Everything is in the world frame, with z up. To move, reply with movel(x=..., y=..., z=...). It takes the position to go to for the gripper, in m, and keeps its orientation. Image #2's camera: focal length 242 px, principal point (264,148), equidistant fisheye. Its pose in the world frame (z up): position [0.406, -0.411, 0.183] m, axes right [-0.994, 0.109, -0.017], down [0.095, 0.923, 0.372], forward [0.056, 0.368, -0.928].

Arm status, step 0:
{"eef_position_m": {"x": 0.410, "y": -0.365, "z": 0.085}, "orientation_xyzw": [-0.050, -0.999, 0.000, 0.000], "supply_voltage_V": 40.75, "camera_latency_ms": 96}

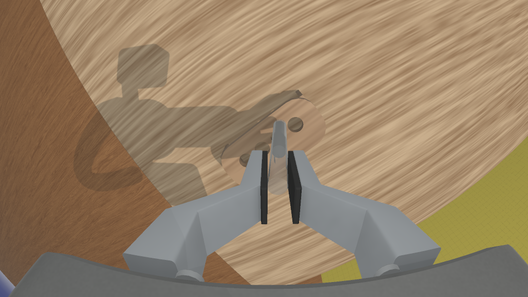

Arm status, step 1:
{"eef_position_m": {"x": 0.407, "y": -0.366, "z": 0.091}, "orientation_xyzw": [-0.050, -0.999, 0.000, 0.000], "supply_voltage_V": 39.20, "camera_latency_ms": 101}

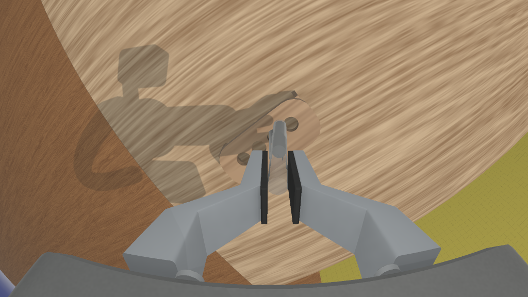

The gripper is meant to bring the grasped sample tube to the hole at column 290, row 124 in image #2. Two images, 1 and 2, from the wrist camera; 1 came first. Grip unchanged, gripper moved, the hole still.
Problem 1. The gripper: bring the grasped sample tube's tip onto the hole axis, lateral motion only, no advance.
movel(x=0.399, y=-0.361, z=0.091)
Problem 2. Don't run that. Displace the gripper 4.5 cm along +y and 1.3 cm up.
movel(x=0.407, y=-0.321, z=0.104)
